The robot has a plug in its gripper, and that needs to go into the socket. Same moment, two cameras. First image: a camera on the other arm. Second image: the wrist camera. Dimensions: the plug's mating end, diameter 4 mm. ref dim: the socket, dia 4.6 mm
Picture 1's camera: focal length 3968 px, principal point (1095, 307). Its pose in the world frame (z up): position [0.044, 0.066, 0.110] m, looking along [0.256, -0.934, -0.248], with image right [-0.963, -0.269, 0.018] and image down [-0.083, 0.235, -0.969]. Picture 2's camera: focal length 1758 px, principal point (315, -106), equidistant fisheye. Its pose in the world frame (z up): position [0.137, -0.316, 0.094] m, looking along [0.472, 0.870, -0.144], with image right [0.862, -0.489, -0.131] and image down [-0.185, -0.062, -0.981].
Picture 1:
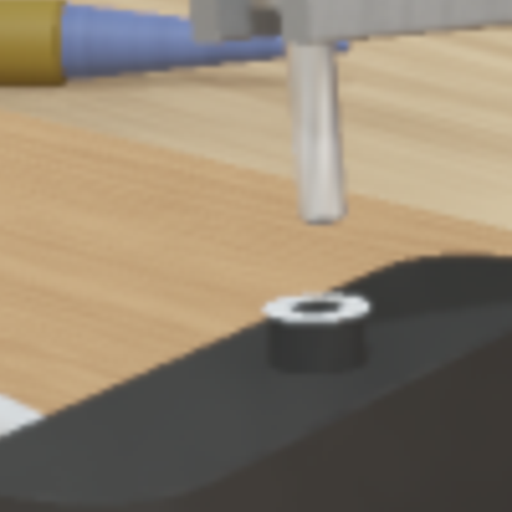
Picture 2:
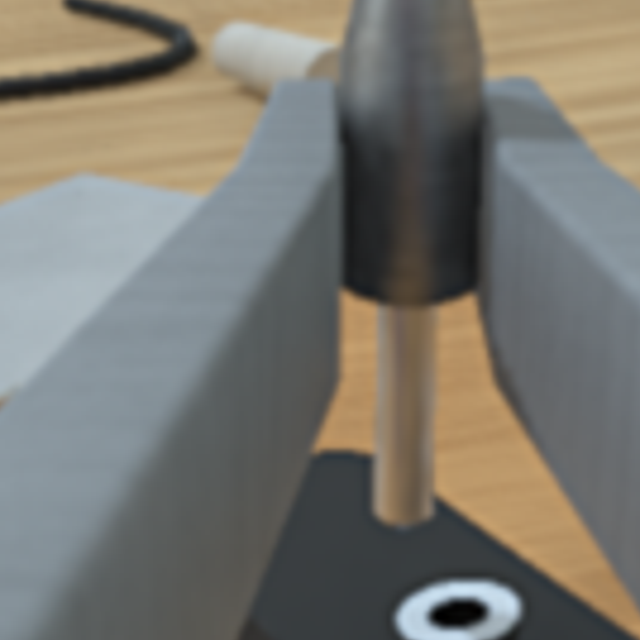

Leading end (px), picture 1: (323, 223)
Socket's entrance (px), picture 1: (317, 307)
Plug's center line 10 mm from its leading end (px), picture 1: (314, 101)
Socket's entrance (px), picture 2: (458, 614)
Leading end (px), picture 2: (403, 516)
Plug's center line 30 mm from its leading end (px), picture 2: (411, 104)
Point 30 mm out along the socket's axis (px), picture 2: (409, 219)
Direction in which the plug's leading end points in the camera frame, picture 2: [0.00, 0.98, 0.18]
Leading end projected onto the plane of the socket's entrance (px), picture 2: (416, 611)
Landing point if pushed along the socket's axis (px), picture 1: (326, 316)
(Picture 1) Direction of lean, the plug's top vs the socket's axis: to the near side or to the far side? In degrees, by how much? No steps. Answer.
Far side, 7°
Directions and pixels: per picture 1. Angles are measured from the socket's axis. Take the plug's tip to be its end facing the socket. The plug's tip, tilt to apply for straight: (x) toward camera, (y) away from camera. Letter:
y
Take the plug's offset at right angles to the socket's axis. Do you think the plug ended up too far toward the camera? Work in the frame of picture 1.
Yes
